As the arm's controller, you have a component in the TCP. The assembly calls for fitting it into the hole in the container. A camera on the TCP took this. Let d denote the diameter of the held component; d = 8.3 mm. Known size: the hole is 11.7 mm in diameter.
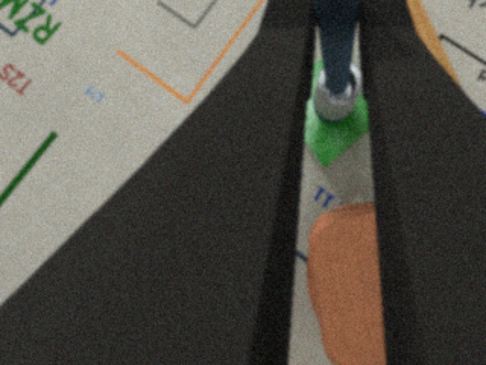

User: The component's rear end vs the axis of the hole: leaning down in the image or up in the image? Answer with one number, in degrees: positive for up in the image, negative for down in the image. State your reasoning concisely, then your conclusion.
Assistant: Leading end at x=337, y=83
50 mm back along its center line: x=337, y=57
If it were straight, that would be at x=344, y=61
The difference has a component of 4.6 px up in the image
At about 3.75 px/mm, that's 4.6 / 3.75 = 1.2 mm
Its rear end leans asin(1.2 / 50) = 1° that way, so its leading end points down in the image
Final answer: +1
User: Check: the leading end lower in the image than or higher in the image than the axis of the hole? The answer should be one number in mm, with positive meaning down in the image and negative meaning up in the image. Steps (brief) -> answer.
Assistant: Leading end at x=337, y=83, hole at x=340, y=82
Gap along the axis ≈ 2.3 mm
Pushed straight in, it lands at x=336, y=83
Its miss has a component of 1.5 px down in the image
Scale that way ≈ 2.86 px/mm
Offset = 1.5 / 2.86 = 0.5 mm
Final answer: +0.5
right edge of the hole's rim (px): x=356, y=82
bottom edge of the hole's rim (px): x=340, y=99
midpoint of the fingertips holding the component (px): x=337, y=12
